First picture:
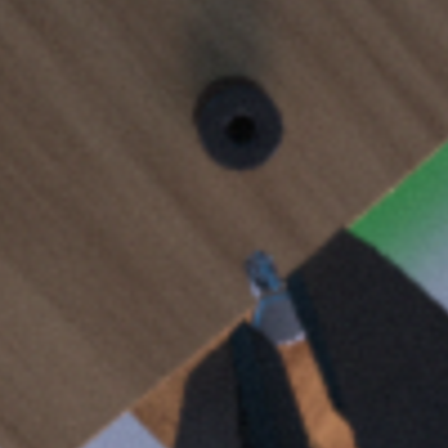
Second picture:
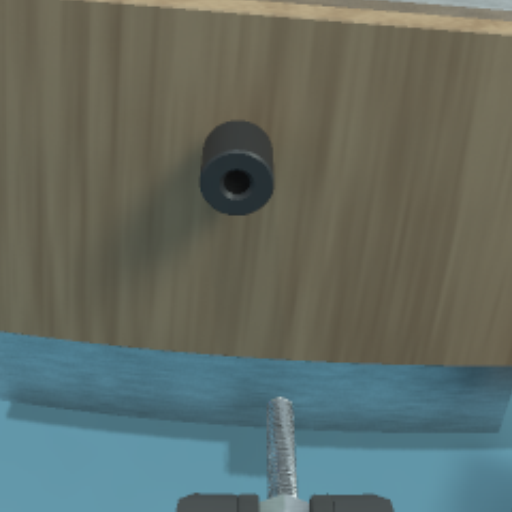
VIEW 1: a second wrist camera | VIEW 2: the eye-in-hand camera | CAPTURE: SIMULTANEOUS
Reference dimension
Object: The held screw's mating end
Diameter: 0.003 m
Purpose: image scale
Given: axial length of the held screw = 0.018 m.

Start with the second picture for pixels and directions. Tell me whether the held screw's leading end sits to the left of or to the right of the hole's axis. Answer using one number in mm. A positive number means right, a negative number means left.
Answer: 5.4
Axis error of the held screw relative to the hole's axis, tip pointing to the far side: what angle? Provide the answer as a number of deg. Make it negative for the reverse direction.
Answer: -0.1
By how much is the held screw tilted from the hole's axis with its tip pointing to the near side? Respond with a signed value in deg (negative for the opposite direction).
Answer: 0.1
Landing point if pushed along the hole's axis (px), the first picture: [214, 157]
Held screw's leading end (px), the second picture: [279, 407]
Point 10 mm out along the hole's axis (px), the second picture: [236, 215]
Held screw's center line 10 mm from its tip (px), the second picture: [281, 471]
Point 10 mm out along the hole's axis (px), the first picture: [249, 144]
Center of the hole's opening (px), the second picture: [236, 184]
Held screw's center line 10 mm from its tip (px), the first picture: [270, 294]
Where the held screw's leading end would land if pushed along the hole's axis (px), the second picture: [270, 185]
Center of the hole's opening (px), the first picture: [241, 130]
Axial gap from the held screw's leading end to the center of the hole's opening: 52.6 mm
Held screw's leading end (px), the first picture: [258, 264]
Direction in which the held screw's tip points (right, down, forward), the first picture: [0.04, -0.19, 0.98]
